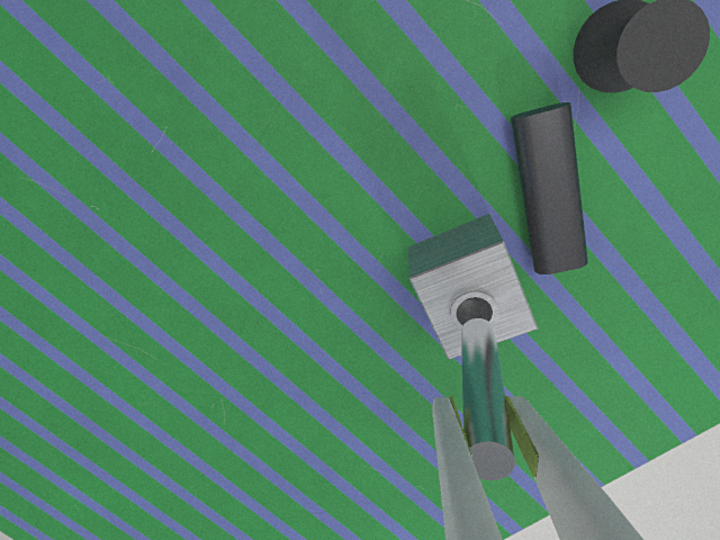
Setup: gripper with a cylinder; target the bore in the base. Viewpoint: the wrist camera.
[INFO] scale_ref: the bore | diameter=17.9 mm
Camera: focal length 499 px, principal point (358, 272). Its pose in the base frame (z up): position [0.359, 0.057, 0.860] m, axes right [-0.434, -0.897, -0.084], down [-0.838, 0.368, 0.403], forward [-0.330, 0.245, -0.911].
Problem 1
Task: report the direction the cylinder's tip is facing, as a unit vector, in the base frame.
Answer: [-0.06, -0.07, -1.00]

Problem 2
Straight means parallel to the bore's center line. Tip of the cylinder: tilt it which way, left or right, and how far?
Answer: 5° to the left

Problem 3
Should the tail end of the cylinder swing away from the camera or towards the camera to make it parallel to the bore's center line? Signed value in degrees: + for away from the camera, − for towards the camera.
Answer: +3

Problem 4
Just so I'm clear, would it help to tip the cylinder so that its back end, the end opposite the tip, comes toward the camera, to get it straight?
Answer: No

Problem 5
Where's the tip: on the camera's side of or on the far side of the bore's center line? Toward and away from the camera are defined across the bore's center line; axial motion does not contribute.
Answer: far side

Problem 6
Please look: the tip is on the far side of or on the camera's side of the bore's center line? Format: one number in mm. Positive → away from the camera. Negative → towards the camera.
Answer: +1.7

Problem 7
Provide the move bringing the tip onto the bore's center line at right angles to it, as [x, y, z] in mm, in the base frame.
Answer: [1.5, -0.9, 0.0]

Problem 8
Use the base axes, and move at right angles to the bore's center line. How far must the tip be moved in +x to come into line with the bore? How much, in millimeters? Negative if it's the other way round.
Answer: +1.5

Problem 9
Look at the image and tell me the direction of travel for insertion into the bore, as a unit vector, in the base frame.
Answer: [0.00, 0.00, -1.00]
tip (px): (478, 333)
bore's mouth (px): (474, 313)
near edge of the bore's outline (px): (470, 297)
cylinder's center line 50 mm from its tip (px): (483, 398)
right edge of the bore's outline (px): (492, 309)
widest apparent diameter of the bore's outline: 37 px
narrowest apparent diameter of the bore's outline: 31 px
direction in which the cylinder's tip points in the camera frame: [0.17, -0.38, 0.91]
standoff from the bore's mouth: 16.4 mm
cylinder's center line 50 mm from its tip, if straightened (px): (495, 401)
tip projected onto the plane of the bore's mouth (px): (473, 316)
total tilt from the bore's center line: 5°
